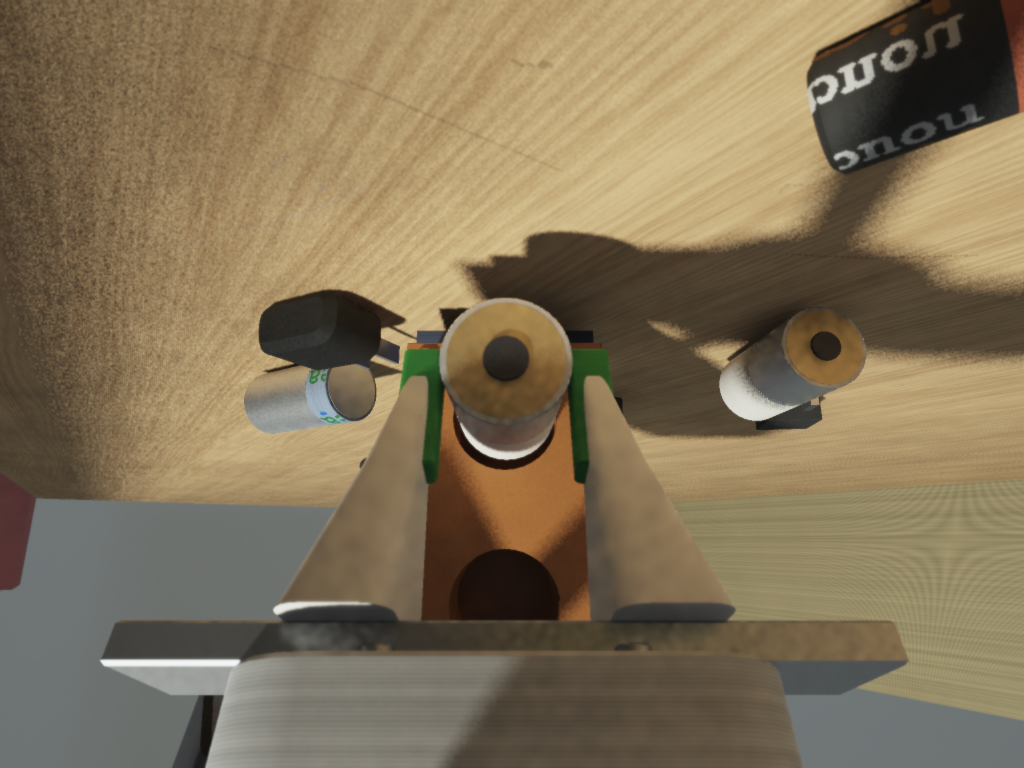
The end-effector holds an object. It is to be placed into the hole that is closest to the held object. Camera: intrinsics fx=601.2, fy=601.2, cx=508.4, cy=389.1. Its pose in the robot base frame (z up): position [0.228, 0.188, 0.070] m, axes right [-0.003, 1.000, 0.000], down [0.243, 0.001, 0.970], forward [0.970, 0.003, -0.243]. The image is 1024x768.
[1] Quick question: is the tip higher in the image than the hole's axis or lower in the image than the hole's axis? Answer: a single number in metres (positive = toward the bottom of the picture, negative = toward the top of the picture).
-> -0.0010
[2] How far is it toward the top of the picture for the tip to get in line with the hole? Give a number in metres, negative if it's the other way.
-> -0.0010
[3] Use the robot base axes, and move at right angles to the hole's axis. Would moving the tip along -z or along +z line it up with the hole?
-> +z
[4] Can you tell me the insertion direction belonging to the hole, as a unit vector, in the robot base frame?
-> [1.00, 0.00, 0.00]
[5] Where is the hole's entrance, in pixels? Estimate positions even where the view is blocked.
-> [504, 417]
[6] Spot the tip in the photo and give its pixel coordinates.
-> [506, 412]
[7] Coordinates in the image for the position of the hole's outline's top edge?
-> [505, 367]
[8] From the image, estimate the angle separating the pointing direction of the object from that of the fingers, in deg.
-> 66.9
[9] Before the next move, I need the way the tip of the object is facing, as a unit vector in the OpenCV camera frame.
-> [0.00, 0.24, 0.97]
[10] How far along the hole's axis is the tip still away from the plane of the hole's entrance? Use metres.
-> Hard to tell from nearly end-on: probably 0.0000 to 0.0110 m. A look from the side would settle it.
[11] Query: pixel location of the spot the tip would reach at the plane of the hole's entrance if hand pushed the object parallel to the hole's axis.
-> [506, 414]
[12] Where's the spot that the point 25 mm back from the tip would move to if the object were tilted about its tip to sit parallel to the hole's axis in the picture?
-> [506, 390]
